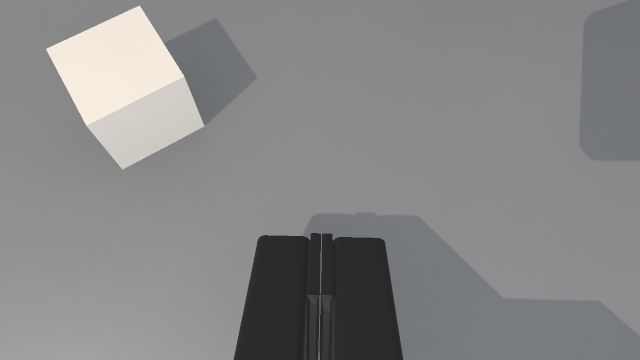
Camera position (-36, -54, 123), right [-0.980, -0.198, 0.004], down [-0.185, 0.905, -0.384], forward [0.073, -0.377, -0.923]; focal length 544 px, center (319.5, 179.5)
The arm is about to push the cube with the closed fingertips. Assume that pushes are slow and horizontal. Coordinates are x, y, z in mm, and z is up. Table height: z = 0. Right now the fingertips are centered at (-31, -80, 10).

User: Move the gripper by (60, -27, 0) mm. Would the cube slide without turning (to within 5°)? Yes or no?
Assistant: No
